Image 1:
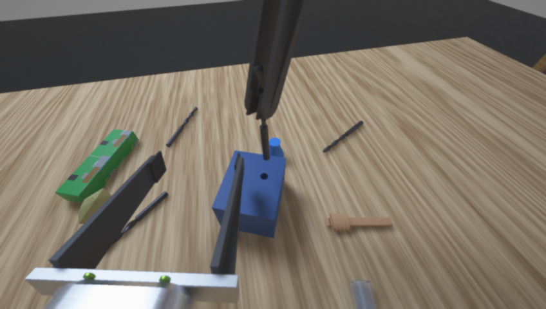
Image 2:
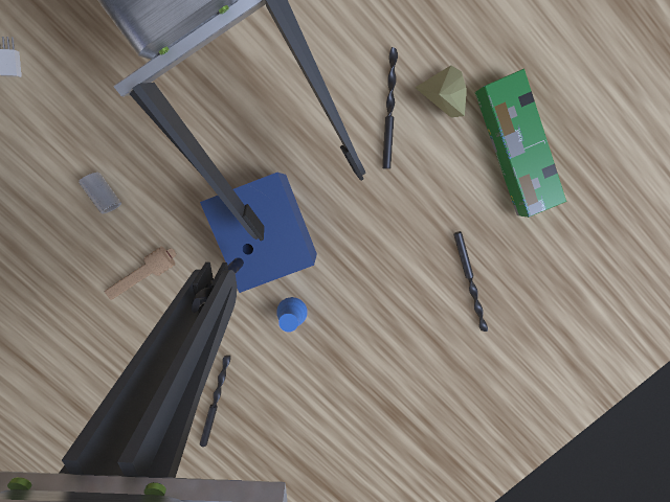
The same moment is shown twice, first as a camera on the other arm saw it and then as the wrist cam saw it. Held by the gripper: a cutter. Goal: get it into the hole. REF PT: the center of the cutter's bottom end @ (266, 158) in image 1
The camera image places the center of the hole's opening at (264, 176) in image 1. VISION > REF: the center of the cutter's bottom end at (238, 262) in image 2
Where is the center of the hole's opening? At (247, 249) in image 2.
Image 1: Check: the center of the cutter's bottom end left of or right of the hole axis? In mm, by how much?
3.1 mm right

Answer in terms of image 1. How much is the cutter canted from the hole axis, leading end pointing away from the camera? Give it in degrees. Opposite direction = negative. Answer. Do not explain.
-2

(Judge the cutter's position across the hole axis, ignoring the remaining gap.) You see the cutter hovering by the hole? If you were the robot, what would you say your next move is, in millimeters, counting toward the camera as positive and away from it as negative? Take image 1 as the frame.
+3.6 mm

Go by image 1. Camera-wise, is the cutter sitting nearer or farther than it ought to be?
farther

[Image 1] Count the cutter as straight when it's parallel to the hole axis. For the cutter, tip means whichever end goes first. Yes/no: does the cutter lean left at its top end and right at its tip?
yes

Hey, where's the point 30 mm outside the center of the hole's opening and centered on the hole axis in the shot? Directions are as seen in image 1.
(263, 157)

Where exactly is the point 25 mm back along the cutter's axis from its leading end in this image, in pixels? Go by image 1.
(264, 139)

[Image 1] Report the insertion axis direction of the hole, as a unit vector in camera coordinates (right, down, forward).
[0.02, 0.66, 0.75]

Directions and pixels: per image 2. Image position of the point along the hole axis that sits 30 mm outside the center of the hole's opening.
(236, 256)

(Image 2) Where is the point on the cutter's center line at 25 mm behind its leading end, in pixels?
(230, 271)

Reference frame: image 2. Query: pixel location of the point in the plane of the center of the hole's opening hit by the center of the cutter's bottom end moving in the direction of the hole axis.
(247, 255)

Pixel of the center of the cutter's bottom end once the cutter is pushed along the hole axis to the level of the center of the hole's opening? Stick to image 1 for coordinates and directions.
(267, 173)
